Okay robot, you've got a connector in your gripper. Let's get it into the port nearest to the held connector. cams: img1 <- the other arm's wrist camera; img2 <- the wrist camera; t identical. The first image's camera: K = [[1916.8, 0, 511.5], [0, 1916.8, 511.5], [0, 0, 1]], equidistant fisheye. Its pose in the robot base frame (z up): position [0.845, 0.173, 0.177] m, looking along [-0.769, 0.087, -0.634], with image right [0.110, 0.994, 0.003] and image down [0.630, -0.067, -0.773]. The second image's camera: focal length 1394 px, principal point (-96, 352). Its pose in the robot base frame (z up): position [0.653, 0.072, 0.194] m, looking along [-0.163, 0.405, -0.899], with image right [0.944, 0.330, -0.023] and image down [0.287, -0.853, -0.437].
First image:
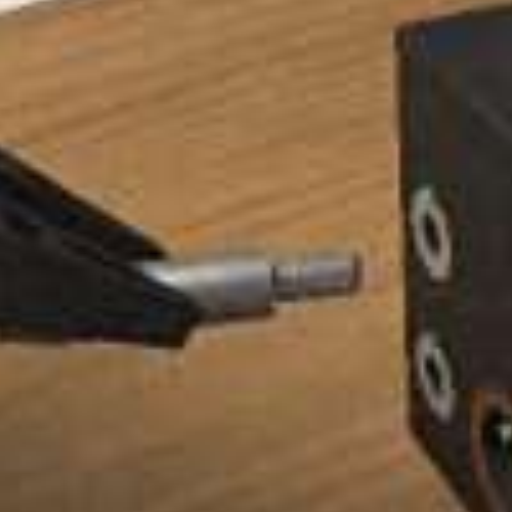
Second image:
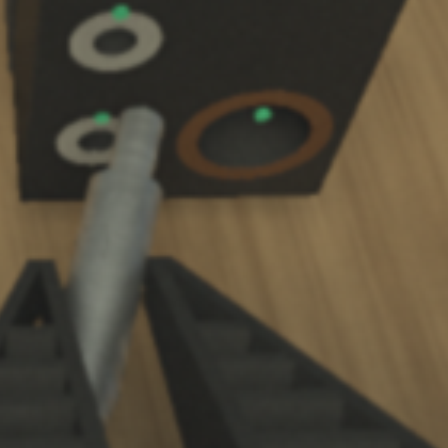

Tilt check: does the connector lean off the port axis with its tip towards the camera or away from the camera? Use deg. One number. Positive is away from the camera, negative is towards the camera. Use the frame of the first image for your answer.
-14
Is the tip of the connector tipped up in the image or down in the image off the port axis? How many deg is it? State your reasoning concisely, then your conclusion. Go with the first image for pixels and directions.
Tip at (360, 271)
20 mm back along its center line: (199, 291)
If it were straight, that would be at (207, 311)
The difference has a component of 21.6 px up in the image
At about 8.21 px/mm, that's 21.6 / 8.21 = 2.6 mm
Its tail end leans asin(2.6 / 20) = 7° that way, so its tip points down in the image
Answer: down, 7°
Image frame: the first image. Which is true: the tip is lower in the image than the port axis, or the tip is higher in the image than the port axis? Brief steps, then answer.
Tip at (360, 271), port at (431, 234)
Gap along the axis ≈ 10.8 mm
Pushed straight in, it lands at (440, 250)
Its miss has a component of 17.8 px down in the image
Scale that way ≈ 7.94 px/mm
Offset = 17.8 / 7.94 = 2.2 mm
Answer: lower
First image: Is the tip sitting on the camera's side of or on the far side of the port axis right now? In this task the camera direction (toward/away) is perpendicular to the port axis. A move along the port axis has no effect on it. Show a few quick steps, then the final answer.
The first image: tip at (360, 271), port at (431, 234)
The second image: tip at (142, 116), port at (115, 41)
Let g be the gap along the axis, d the offset away from the first image's camera, and s the offset downward in the first image
s ≈ 2.2 mm
In the first image it looks 9.6 mm out along the axis: 0.94 g + 0.34 d = 9.6
In the second image it looks 2.4 mm across the axis (right is positive): -0.92 d + 0.4 s = 2.4
Solving: g = 10.8 mm, d = -1.7 mm
Answer: camera's side
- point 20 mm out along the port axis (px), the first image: (282, 272)
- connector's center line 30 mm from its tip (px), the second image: (94, 327)
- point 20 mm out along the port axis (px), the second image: (128, 174)
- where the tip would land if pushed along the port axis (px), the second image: (135, 46)
